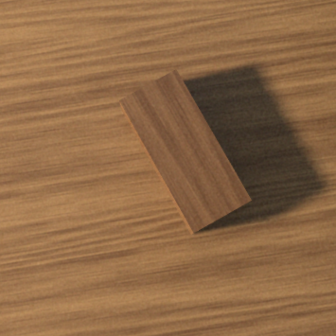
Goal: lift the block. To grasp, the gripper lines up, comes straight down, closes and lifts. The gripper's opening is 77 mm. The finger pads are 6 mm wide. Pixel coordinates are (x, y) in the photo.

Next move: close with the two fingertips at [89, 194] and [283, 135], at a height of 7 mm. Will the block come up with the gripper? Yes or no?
Yes
